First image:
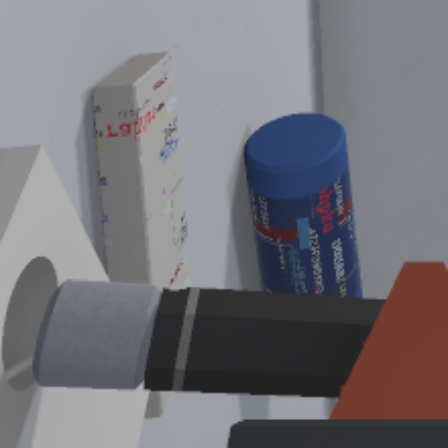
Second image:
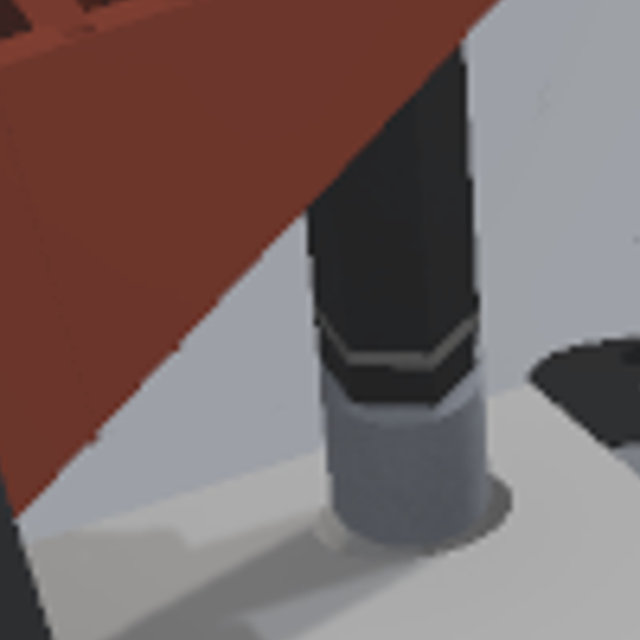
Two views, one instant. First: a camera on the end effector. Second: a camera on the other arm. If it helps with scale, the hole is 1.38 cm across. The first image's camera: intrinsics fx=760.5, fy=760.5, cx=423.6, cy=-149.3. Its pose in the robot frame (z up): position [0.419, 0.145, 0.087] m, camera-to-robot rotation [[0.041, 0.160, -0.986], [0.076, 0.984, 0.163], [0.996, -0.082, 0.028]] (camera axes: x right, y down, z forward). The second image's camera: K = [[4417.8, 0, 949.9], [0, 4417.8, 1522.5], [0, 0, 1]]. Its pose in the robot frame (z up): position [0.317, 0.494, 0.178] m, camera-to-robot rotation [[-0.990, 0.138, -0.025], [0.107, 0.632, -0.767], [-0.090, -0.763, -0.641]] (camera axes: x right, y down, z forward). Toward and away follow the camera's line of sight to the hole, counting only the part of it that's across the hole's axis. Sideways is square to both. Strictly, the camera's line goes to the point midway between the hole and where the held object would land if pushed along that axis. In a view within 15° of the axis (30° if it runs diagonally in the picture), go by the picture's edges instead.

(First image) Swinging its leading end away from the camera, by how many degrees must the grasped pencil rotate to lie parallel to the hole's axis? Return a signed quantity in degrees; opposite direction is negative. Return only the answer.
14
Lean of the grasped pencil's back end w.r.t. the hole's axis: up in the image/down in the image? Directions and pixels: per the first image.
Down
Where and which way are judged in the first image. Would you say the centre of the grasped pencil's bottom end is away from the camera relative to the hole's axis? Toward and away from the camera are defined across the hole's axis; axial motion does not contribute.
Yes
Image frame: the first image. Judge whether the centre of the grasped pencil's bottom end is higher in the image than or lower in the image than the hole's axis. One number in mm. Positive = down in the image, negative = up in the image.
1
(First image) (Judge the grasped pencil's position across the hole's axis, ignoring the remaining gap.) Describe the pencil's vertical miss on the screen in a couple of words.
Too far down
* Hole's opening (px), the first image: (32, 320)
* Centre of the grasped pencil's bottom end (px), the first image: (46, 330)
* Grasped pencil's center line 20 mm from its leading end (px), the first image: (216, 339)
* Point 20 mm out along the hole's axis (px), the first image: (200, 304)
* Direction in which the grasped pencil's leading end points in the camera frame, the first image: [-0.97, -0.16, -0.17]
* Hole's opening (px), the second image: (414, 512)
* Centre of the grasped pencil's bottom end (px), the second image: (410, 503)
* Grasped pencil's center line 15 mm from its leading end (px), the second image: (397, 329)
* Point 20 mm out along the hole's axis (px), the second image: (363, 237)
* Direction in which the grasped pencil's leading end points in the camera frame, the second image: [-0.04, 0.58, 0.81]
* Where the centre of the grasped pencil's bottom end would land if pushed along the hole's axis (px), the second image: (414, 522)
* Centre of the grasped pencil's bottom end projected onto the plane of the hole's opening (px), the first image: (34, 331)
